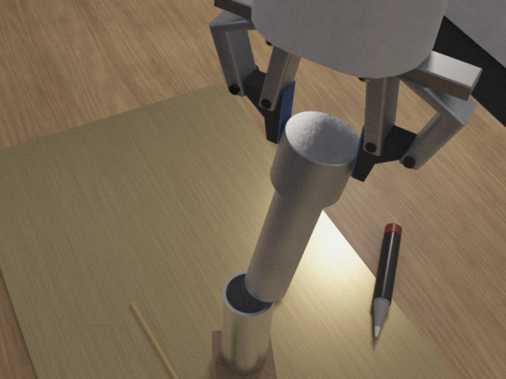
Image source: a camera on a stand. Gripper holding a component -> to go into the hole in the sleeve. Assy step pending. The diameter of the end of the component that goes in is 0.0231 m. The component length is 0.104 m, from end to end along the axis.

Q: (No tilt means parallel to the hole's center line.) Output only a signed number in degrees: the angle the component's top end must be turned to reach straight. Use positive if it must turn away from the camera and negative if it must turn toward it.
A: -4

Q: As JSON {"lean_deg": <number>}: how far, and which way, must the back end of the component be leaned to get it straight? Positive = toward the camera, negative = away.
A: {"lean_deg": 4}

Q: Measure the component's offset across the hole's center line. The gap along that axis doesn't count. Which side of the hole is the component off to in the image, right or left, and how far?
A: Right, 8.4 mm

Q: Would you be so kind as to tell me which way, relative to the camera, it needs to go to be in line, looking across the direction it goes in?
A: Toward the camera

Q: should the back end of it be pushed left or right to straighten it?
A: left
